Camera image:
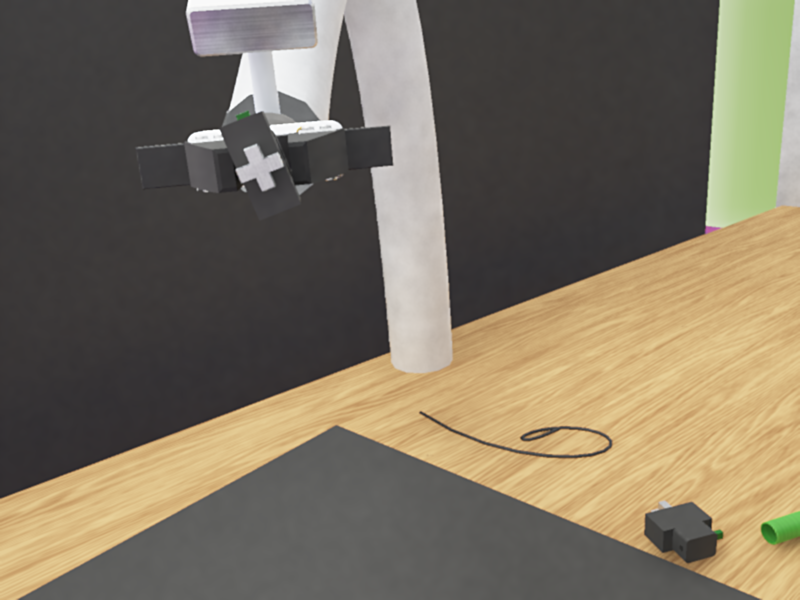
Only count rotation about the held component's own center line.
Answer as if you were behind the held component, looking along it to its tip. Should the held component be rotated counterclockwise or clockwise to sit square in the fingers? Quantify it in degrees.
counterclockwise, 16.3°
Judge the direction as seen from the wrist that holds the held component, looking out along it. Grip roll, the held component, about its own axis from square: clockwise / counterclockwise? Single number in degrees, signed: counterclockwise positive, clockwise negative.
-16.3
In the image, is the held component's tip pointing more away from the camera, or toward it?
toward
